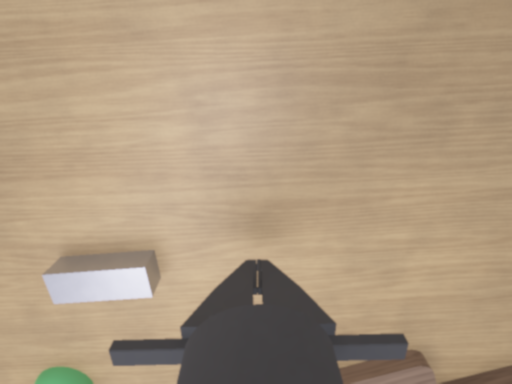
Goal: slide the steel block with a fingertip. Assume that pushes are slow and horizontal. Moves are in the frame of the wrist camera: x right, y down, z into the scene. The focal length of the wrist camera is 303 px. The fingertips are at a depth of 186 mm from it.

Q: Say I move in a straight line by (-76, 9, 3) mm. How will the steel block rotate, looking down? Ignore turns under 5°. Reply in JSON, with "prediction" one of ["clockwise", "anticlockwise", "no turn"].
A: {"prediction": "no turn"}

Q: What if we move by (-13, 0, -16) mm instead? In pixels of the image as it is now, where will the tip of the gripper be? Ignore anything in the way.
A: (233, 268)

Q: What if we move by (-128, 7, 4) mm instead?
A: (51, 271)

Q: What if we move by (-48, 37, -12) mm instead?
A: (172, 332)

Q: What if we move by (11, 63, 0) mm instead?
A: (275, 365)
